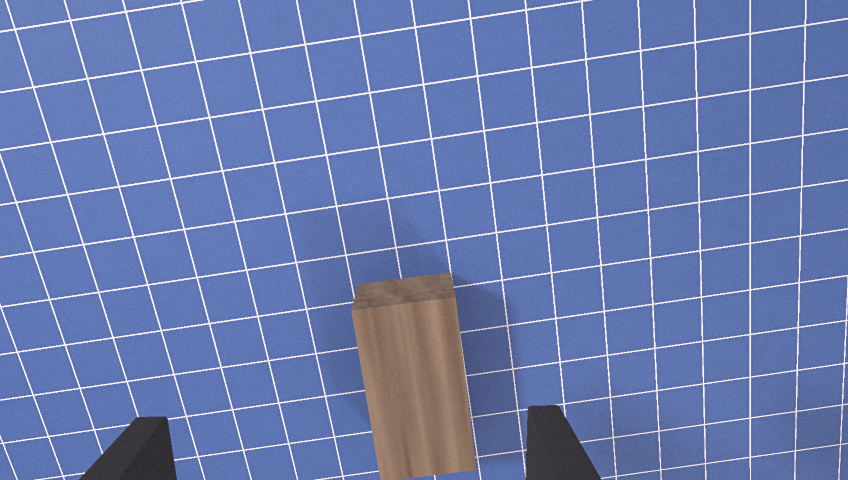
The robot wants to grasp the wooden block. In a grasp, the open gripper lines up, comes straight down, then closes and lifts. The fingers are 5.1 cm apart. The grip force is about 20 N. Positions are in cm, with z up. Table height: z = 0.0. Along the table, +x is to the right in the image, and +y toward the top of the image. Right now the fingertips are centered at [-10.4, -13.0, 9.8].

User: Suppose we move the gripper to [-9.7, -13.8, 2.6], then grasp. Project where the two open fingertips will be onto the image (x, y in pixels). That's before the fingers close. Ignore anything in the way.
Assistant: [309, 331] and [500, 326]

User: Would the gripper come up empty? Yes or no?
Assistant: Yes

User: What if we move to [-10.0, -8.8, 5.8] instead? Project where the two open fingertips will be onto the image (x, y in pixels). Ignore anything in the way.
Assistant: [252, 159] and [517, 153]

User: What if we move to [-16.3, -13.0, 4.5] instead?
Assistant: [9, 336] and [231, 330]
